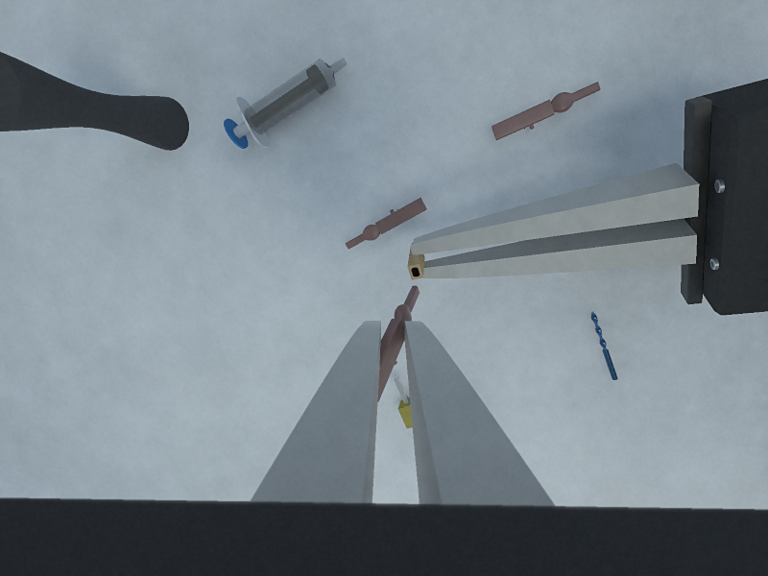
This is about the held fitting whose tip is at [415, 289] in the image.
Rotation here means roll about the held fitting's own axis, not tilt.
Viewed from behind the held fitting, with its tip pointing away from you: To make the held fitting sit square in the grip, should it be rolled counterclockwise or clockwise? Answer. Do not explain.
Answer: Clockwise
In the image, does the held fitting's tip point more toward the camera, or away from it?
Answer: Away
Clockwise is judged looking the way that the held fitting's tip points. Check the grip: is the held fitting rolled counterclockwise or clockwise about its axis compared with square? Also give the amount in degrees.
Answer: Counterclockwise, 20°
